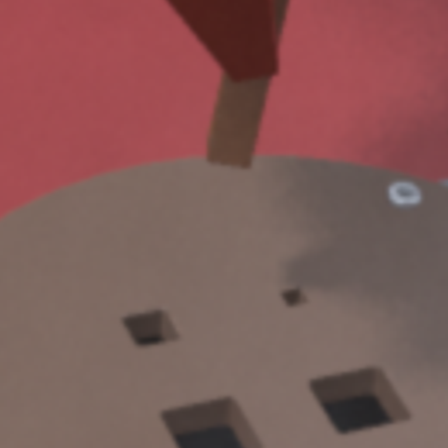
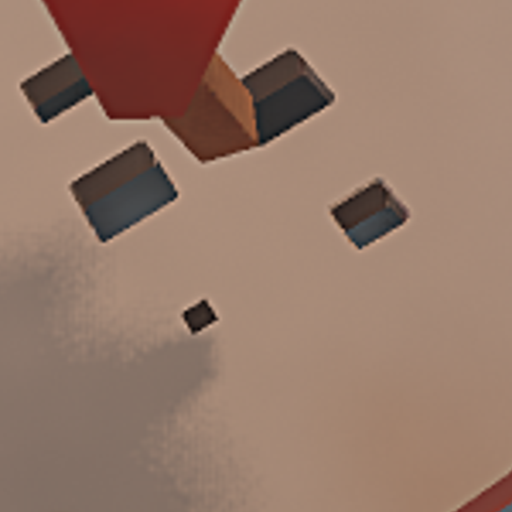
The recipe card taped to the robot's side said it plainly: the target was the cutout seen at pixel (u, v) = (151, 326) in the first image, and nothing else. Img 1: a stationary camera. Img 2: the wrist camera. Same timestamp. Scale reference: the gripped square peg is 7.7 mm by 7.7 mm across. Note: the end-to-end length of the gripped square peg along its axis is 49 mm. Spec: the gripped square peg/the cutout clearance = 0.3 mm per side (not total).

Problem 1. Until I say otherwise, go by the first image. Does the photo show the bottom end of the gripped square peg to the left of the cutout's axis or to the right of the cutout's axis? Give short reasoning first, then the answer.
Leading end at (228, 155), cutout at (151, 326)
Gap along the axis ≈ 34.0 mm
Pushed straight in, it lands at (210, 301)
Its miss has a component of 55.4 px to the right
Scale that way ≈ 5.59 px/mm
Offset = 55.4 / 5.59 = 9.9 mm
=> Right

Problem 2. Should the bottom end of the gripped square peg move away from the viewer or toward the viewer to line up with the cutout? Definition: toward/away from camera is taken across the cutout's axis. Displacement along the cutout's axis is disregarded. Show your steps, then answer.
The first image: leading end at (228, 155), cutout at (151, 326)
The second image: leading end at (226, 129), cutout at (368, 213)
Let g be the gap along the axis, d the offset away from the first image's camera, and s the offset to the right in the first image
s ≈ 9.9 mm
In the first image it looks 31.0 mm out along the axis: 0.74 g + 0.67 d - 0.01 s = 31.0
In the second image it looks 15.7 mm out along the axis: 0.6 g - 0.77 d + 0.2 s = 15.7
Solving: g = 34.1 mm, d = 8.8 mm
=> Toward

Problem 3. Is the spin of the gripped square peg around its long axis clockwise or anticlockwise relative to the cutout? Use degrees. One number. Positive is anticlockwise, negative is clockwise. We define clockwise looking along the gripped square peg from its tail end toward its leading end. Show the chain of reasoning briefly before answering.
Across its leading end, its midline runs from (206, 152) to (249, 159)
Matched to the cutout, that would run from (207, 156) to (247, 154)
So it's rolled about 24° clockwise
=> -24

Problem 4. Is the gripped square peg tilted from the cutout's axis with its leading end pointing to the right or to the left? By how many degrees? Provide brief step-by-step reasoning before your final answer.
Leading end at (228, 155)
10 mm back along its center line: (239, 106)
If it were straight, that would be at (233, 110)
The difference has a component of 5.3 px to the right
At about 5.85 px/mm, that's 5.3 / 5.85 = 0.9 mm
Its tail end leans asin(0.9 / 10) = 5° that way, so its leading end points to the left
=> Left, 5°

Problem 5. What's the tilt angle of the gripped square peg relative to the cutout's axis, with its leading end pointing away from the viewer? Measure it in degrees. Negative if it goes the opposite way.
-9

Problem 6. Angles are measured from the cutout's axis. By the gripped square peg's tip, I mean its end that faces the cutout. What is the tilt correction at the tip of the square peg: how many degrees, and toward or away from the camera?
9° away from the camera

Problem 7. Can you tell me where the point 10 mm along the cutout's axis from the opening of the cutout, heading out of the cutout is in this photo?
(155, 284)

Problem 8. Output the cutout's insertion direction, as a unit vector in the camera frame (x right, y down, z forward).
[-0.02, 0.78, 0.63]

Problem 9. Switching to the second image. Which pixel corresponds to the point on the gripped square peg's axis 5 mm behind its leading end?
(210, 110)

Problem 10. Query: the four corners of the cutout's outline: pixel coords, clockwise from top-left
(328, 209), (378, 178), (410, 216), (358, 248)

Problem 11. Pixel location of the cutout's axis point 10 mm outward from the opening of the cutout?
(350, 171)

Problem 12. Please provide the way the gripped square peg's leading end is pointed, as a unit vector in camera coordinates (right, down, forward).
[0.49, 0.49, 0.73]

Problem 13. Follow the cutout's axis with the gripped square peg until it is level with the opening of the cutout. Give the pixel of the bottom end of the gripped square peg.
(302, 276)
